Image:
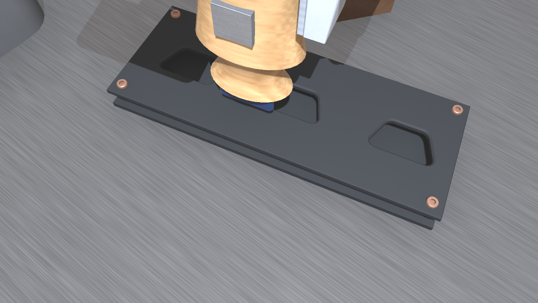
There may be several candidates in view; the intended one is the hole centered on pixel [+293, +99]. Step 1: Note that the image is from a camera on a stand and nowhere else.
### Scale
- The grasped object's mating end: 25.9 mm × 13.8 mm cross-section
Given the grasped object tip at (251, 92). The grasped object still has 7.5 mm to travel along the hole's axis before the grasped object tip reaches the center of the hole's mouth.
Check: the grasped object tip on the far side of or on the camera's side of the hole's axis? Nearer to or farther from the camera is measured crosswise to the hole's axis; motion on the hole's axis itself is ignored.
camera's side
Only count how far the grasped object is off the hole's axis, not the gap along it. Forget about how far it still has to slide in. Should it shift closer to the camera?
No
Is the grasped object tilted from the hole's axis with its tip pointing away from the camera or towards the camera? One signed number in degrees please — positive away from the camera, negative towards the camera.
0.0
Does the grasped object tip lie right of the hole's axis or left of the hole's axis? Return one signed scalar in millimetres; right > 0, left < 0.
-19.4
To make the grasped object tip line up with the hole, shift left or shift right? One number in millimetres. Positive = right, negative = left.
19.4
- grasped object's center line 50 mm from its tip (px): (248, 6)
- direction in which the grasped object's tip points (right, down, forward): [-0.02, 0.49, 0.87]
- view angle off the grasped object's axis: 37.2°
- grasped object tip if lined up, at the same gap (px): (294, 90)
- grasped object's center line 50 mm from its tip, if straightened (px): (248, 6)
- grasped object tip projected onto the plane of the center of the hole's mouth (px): (252, 101)
